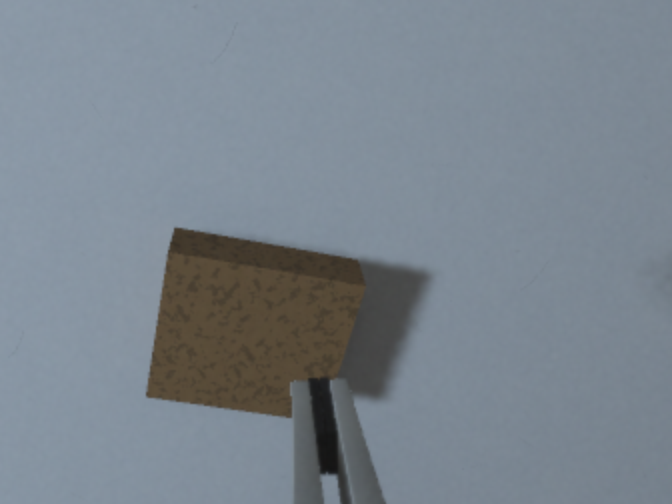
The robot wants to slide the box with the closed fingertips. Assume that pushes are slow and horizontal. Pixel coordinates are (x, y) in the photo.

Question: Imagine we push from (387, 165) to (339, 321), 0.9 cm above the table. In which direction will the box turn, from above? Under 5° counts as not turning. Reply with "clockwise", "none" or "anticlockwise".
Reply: clockwise
